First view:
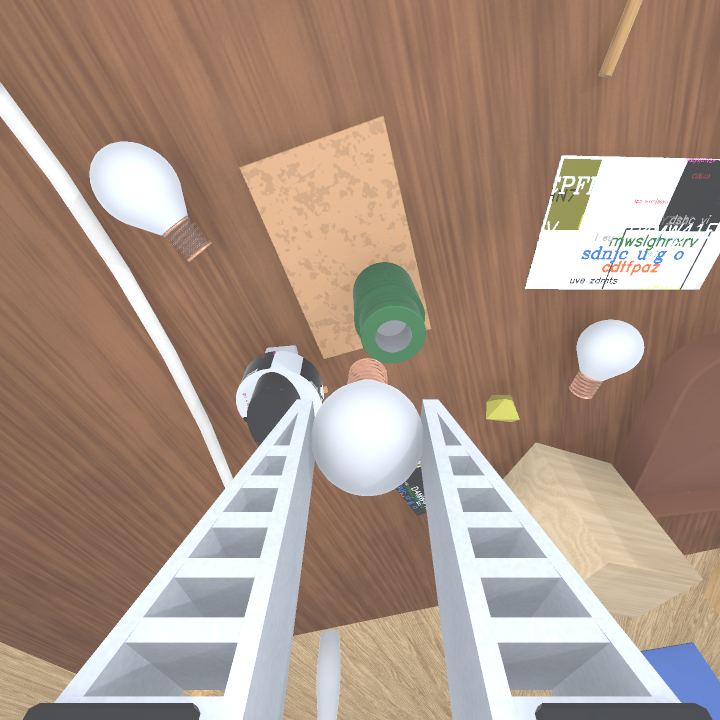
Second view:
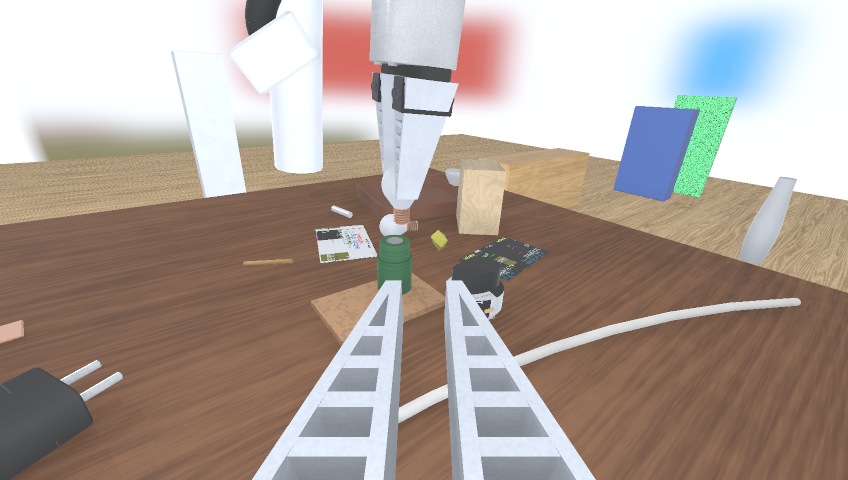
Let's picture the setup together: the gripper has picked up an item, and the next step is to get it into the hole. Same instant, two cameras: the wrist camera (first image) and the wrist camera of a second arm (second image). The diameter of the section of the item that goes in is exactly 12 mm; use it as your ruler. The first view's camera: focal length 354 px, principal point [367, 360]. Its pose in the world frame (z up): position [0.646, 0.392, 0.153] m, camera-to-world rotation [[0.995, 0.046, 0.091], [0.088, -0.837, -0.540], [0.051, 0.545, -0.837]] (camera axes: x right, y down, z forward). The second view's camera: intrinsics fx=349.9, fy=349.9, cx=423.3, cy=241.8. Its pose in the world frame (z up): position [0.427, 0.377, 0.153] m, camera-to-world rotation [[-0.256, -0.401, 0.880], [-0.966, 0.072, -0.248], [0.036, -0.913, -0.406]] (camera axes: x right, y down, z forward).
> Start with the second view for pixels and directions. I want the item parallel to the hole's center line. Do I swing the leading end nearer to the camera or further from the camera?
nearer

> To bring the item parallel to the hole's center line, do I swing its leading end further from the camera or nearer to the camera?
nearer

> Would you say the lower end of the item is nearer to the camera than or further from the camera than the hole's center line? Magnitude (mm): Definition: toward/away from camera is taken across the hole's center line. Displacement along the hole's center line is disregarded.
9.0 mm nearer
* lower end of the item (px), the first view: [367, 373]
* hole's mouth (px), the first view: [393, 336]
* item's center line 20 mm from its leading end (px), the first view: [367, 416]
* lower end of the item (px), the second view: [401, 221]
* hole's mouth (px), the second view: [394, 240]
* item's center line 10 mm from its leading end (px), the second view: [401, 208]
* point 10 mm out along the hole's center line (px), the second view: [394, 228]
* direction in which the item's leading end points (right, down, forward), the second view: [-0.02, 0.89, 0.46]
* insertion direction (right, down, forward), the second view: [-0.04, 0.91, 0.41]
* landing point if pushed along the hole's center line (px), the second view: [401, 245]
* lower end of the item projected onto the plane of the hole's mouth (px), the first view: [364, 343]

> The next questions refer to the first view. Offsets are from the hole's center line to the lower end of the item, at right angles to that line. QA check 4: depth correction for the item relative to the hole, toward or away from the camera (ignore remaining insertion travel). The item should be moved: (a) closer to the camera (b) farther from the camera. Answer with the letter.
a

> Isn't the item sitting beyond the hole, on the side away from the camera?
Yes

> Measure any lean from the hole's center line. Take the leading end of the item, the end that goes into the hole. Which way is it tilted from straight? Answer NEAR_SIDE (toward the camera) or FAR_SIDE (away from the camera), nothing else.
FAR_SIDE

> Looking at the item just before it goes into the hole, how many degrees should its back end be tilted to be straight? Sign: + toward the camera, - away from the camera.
-2.4°
